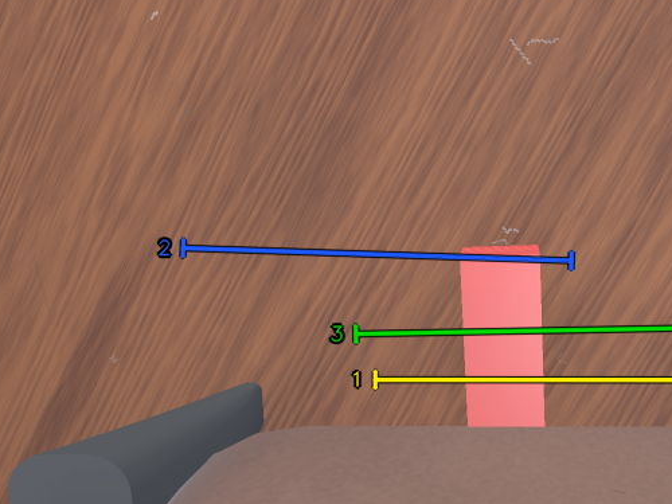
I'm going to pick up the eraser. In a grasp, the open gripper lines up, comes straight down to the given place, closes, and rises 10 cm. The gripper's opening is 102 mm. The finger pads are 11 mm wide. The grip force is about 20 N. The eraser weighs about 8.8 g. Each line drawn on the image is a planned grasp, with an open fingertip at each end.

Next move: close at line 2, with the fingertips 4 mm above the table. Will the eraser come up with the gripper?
No
